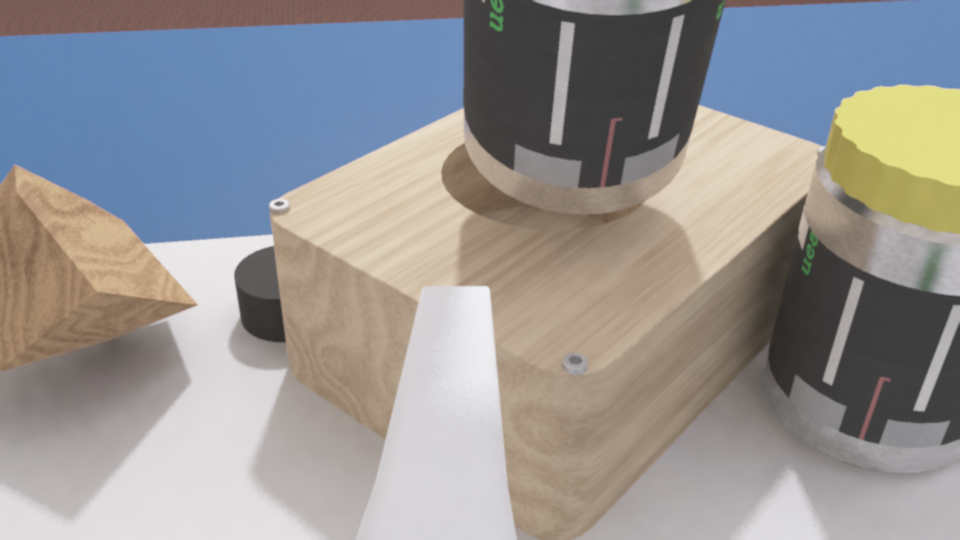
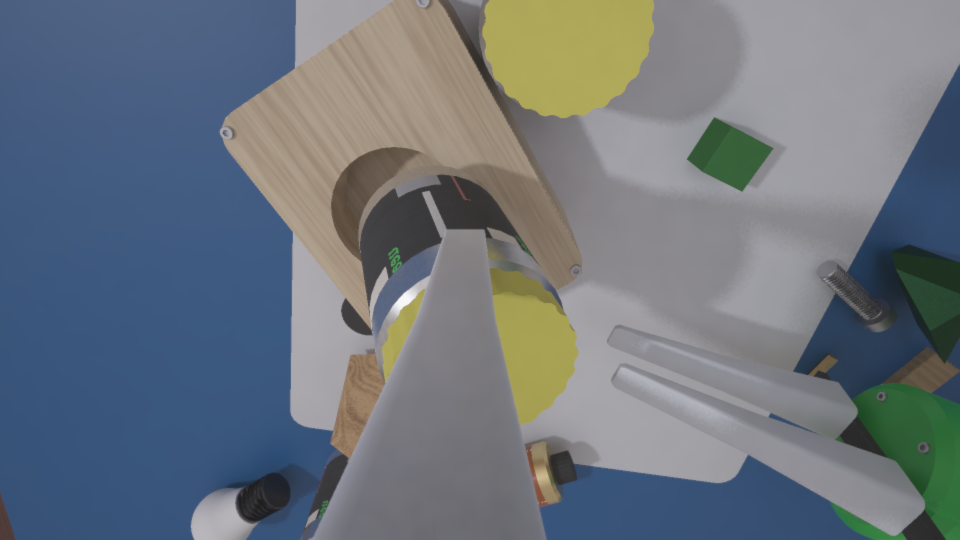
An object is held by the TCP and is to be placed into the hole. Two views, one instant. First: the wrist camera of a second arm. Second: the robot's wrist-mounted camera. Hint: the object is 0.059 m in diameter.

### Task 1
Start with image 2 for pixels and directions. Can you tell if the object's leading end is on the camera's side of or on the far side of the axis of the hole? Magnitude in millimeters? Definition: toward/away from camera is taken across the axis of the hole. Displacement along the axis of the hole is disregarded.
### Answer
5.6 mm to the camera's side
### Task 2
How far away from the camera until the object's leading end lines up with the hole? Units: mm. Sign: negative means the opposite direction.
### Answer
5.6
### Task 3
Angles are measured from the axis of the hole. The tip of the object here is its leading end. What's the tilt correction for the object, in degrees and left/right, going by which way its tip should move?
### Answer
17° right
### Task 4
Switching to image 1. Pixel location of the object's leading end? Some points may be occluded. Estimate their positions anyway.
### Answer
(574, 136)
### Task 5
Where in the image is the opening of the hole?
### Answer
(546, 173)
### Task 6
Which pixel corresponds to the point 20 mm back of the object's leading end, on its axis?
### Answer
(581, 78)
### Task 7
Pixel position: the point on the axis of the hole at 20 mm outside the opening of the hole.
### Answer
(550, 110)
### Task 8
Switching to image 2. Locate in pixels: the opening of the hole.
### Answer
(399, 214)
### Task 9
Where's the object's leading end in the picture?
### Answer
(430, 231)
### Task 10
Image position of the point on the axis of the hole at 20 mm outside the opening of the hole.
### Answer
(392, 232)
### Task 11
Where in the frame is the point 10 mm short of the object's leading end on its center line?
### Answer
(434, 242)
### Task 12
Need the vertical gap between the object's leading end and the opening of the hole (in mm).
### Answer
19.4
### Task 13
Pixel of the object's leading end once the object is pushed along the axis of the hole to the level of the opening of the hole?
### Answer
(434, 214)
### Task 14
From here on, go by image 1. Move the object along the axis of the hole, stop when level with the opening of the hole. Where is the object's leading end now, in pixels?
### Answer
(568, 200)
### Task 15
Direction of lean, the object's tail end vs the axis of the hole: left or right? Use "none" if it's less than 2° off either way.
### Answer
none
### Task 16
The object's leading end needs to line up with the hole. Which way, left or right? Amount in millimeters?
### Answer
7.0 mm left
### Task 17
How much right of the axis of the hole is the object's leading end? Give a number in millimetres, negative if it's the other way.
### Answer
7.0
